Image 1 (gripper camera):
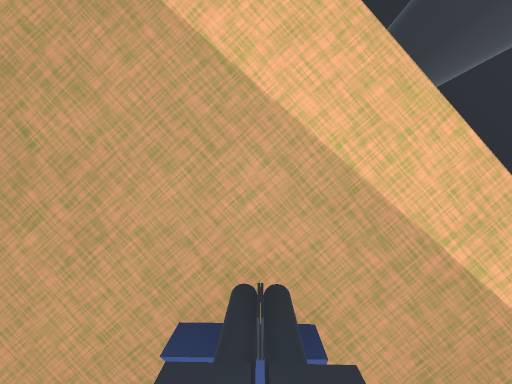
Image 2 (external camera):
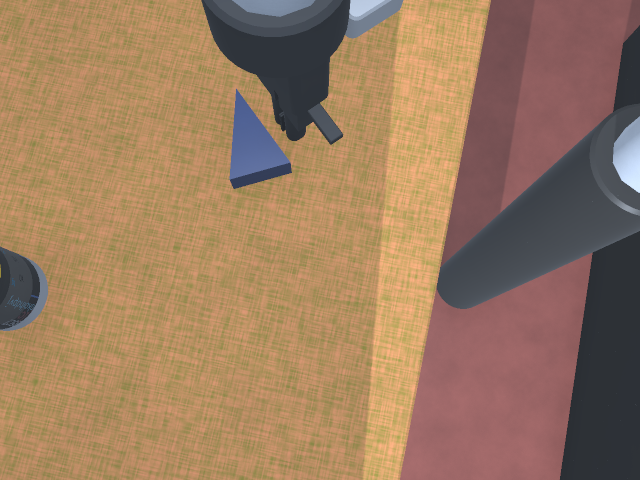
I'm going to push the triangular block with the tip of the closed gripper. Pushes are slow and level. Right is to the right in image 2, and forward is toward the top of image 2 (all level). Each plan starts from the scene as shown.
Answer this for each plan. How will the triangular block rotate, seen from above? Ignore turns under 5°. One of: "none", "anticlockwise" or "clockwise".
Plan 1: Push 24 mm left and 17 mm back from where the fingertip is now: none
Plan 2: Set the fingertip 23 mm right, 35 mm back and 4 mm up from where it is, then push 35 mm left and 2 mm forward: clockwise
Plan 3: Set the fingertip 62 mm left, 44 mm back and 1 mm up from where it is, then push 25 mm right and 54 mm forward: clockwise
